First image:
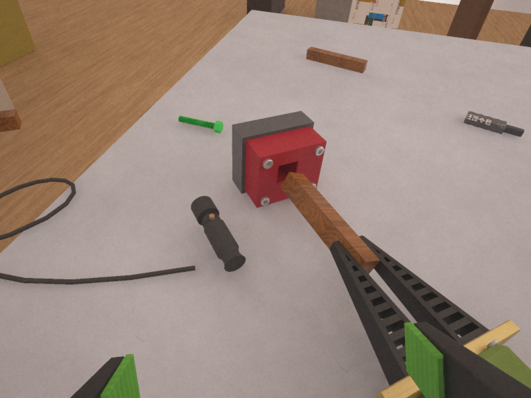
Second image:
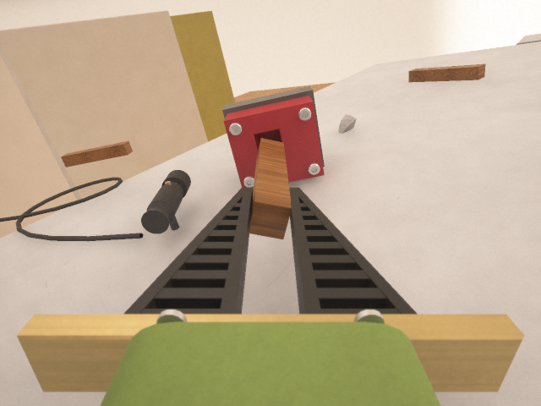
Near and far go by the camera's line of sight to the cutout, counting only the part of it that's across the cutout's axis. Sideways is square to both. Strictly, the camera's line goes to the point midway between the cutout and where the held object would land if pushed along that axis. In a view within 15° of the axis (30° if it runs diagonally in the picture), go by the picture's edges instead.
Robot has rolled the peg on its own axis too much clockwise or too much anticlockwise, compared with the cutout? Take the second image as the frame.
clockwise
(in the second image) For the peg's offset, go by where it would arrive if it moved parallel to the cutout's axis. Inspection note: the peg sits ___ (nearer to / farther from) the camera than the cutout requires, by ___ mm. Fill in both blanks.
Farther from, 1.8 mm
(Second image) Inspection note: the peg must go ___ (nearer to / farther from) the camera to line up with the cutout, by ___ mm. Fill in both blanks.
Nearer to, 1.8 mm
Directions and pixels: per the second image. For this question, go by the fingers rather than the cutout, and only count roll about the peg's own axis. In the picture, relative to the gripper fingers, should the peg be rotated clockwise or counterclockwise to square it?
It should be rotated counterclockwise.
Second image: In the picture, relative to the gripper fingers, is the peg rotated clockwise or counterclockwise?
It's rotated clockwise.
